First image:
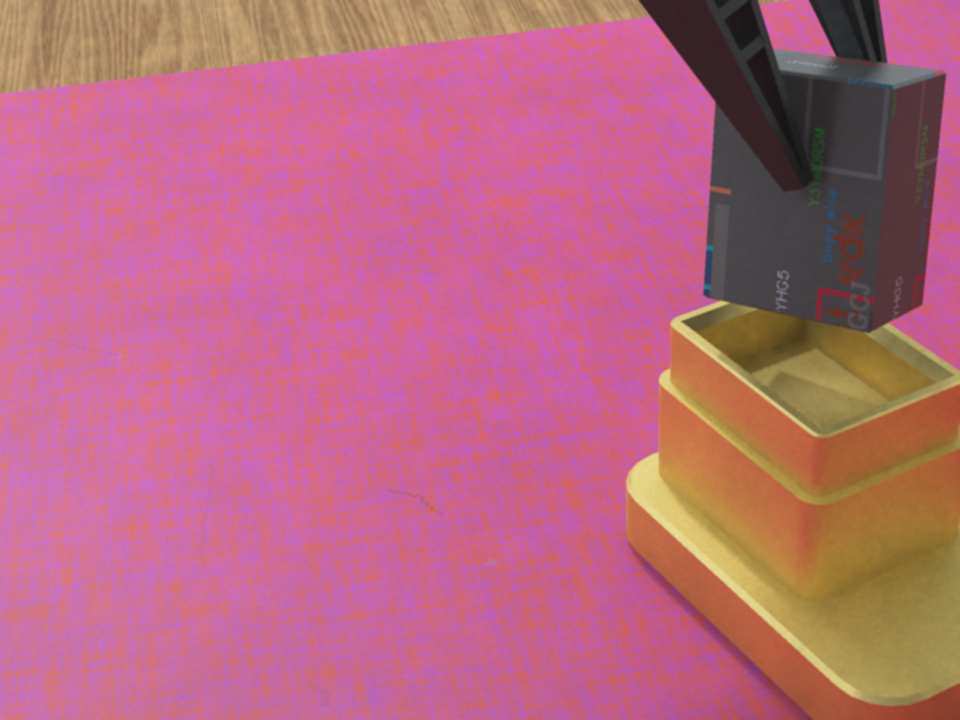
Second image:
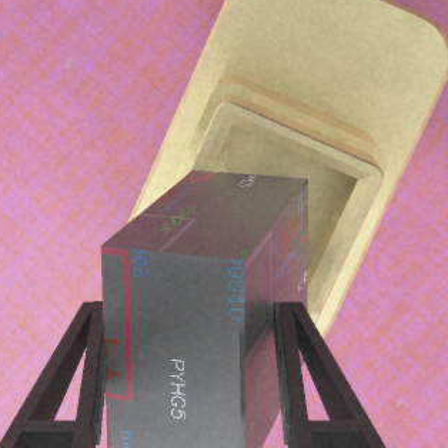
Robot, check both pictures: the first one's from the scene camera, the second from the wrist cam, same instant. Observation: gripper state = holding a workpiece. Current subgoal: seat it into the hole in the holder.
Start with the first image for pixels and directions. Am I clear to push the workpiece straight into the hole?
No. Swing the workpiece's rear end 15.2 deg toward the viewer, pivoting on its leading end. Roll it 23.2 deg clockwise, as seen from its rear end. Then slide it straight in.

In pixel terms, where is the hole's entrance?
(813, 347)

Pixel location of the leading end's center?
(812, 302)

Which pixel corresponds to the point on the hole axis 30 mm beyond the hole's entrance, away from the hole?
(823, 197)

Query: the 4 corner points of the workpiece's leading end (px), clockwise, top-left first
(707, 297), (760, 275), (918, 307), (869, 333)

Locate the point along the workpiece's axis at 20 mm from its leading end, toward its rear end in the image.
(821, 190)

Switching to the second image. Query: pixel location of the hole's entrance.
(254, 243)

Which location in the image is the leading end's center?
(250, 262)

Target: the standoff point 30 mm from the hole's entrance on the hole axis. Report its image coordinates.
(252, 291)

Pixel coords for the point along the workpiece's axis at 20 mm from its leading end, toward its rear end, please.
(217, 306)

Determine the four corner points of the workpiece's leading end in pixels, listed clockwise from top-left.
(196, 172), (306, 180), (304, 351), (198, 338)

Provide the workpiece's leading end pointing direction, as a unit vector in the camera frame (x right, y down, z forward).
[0.30, -0.20, 0.93]

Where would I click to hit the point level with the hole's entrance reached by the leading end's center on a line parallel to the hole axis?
(251, 250)

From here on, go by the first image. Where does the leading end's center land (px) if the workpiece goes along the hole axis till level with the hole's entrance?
(809, 344)

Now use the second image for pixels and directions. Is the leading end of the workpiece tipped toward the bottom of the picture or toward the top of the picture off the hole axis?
up

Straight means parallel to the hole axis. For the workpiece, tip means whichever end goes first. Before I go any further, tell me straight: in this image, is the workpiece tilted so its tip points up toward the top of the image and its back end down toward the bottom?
Yes

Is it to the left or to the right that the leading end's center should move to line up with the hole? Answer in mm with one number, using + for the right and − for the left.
1
